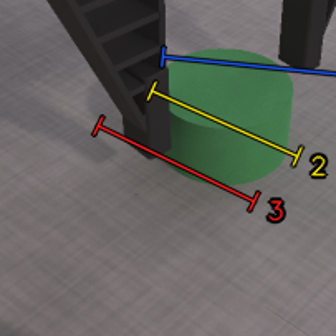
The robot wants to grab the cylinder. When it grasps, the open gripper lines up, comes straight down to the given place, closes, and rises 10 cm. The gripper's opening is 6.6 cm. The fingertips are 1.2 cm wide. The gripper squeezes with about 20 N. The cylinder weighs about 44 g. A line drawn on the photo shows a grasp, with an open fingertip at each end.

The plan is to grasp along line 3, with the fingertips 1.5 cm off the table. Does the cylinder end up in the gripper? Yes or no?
No
